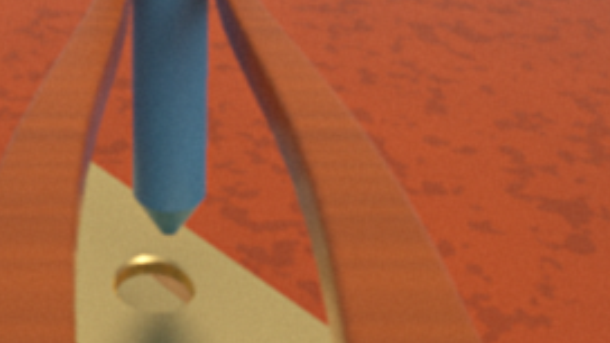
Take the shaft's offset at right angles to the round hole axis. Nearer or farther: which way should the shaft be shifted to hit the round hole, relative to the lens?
Nearer

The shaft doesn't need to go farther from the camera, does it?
No, it doesn't.

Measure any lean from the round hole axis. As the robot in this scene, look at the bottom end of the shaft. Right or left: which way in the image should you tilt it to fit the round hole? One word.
left

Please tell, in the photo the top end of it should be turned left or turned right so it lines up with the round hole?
right

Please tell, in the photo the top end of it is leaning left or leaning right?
left

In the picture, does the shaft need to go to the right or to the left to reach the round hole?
It needs to go to the left.

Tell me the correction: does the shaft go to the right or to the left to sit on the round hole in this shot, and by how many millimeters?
To the left, 2.2 millimeters
